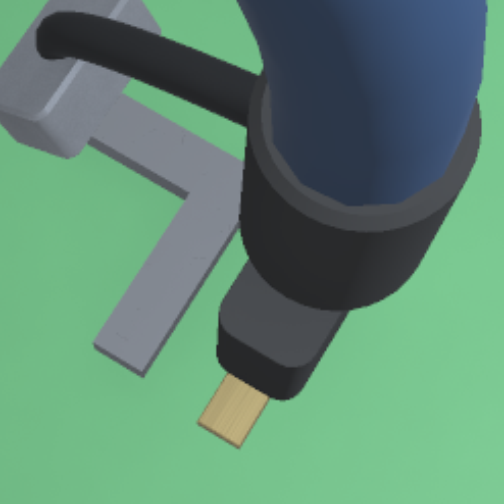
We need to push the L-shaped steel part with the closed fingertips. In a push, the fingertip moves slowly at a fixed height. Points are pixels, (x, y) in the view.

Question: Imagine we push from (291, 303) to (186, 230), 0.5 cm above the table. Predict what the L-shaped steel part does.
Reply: It slides along with almost no turn.

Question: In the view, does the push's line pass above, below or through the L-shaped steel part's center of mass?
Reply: Through it

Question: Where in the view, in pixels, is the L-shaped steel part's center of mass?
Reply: (162, 209)
